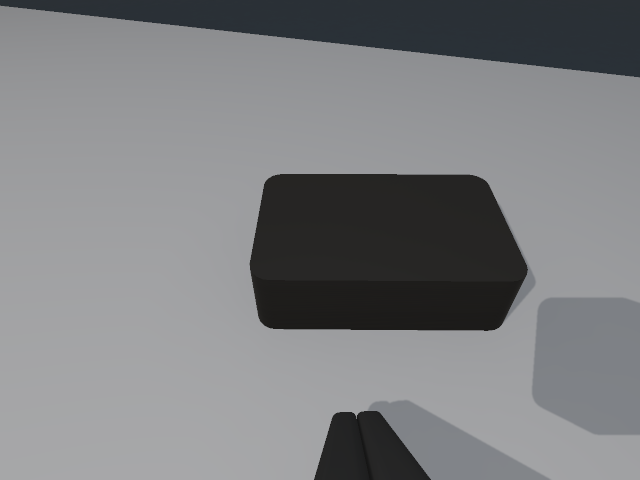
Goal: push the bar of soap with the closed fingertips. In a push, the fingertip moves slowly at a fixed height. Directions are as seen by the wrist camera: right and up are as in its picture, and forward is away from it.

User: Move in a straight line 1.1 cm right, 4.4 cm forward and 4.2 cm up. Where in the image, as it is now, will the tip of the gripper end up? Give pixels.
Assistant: (377, 249)

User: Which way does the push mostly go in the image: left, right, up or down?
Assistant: up

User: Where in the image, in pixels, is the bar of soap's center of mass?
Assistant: (378, 246)

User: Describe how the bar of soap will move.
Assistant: It slides along with almost no turn.

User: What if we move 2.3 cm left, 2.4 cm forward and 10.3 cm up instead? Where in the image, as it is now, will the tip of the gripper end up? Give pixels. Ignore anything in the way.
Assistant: (270, 46)

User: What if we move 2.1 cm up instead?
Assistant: (356, 341)

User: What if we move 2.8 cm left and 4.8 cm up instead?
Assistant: (239, 227)

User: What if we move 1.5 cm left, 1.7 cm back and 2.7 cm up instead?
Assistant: (288, 330)
